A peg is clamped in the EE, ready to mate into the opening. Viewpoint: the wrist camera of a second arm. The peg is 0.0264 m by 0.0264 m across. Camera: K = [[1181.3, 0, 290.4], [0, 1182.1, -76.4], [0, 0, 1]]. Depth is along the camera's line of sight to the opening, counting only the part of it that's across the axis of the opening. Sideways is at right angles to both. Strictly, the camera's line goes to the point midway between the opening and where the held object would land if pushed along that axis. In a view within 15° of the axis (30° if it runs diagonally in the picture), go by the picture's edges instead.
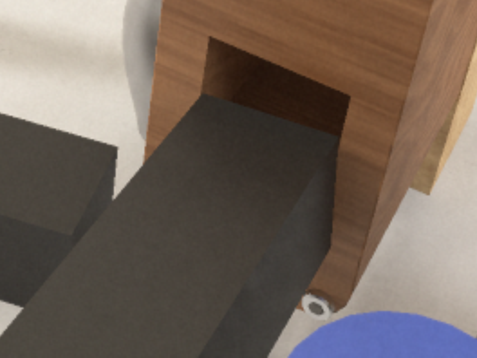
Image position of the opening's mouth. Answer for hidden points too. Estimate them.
(267, 123)
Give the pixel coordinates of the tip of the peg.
(267, 171)
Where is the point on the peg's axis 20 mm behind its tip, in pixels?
(216, 244)
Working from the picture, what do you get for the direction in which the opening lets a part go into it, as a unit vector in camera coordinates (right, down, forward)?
[0.41, -0.45, 0.79]
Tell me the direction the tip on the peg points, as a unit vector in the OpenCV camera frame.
[0.41, -0.45, 0.79]
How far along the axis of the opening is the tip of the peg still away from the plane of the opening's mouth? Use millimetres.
1.8 mm
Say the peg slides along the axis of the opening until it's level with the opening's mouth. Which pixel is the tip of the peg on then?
(271, 164)
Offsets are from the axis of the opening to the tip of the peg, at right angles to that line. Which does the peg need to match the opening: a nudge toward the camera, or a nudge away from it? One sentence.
It needs a nudge toward the camera.
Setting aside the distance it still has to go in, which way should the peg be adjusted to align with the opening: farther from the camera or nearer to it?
Nearer
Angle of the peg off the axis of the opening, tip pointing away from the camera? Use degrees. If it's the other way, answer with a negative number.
0
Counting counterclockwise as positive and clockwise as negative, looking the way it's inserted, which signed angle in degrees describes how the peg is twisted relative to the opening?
7°
